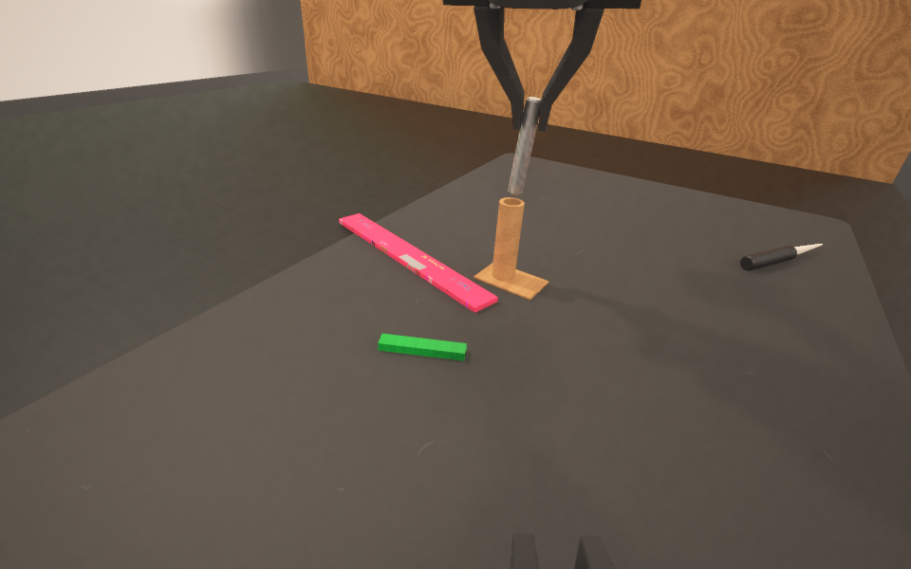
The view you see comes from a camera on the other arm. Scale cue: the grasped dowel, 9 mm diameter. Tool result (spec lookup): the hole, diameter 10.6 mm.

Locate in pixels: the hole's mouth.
(512, 202)

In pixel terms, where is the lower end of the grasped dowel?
(514, 192)

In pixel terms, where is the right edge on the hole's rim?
(520, 202)

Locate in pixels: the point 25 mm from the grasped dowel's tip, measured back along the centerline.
(523, 152)

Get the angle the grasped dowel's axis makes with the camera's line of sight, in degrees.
68

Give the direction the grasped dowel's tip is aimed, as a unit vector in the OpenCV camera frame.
[-0.13, 0.82, 0.56]

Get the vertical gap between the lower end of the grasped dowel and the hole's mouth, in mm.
3.3

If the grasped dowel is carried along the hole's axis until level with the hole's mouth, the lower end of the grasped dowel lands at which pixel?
(514, 197)

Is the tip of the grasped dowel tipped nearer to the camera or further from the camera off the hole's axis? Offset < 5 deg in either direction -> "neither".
neither

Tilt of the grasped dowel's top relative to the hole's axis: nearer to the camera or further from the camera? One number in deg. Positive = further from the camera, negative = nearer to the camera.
-2

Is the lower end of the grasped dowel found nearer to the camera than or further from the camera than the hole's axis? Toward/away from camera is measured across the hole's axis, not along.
Further

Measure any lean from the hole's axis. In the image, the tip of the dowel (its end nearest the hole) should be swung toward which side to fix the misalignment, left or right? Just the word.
right
